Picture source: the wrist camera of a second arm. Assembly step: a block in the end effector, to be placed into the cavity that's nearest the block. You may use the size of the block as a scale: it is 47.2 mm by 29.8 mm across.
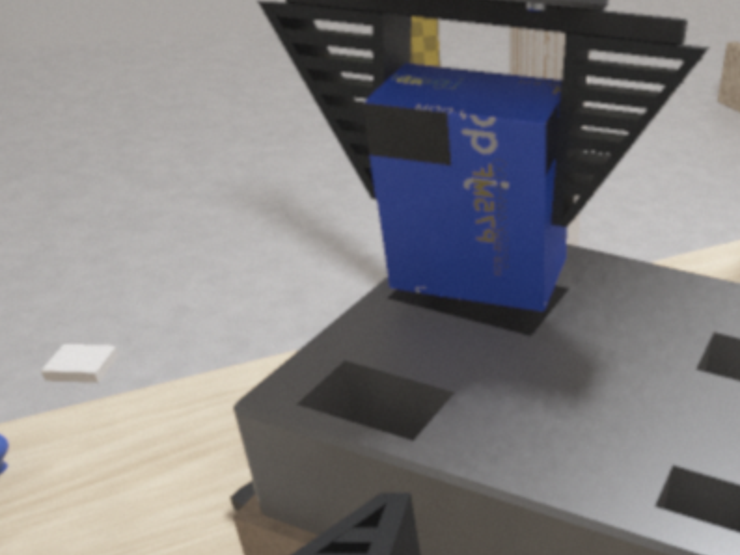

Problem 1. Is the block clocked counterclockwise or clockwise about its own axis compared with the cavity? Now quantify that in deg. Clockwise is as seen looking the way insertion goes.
Counterclockwise, 9°
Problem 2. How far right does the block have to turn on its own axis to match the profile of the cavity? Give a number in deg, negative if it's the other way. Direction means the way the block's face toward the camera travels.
-9
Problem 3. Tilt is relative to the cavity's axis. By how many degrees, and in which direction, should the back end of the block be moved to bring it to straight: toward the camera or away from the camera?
4°, away from the camera
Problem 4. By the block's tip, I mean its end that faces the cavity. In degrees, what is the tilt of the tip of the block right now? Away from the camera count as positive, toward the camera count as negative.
+4°
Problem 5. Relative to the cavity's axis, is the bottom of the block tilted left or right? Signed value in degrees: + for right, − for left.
2
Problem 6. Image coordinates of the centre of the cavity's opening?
x=479, y=293
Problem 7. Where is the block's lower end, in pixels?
x=480, y=273
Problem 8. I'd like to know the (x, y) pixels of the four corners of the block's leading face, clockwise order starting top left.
x=424, y=238, x=566, y=258, x=543, y=312, x=389, y=288
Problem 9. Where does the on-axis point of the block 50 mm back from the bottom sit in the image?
x=471, y=111
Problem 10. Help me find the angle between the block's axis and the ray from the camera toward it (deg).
57°
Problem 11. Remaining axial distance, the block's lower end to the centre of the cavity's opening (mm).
6 mm
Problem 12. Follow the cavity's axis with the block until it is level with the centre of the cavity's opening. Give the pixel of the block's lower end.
x=480, y=290
